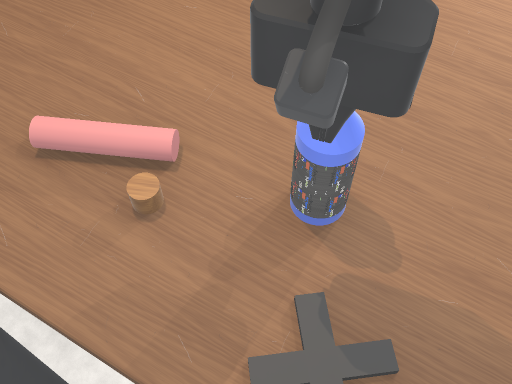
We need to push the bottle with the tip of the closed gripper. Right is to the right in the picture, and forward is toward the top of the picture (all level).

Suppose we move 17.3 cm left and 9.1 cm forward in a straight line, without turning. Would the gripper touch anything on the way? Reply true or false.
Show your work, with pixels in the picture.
Path of the gripper's tip: [323, 134] to [127, 56]
Height above the table: 16.0 cm to 16.0 cm
Nothing is in the way.
Answer: false
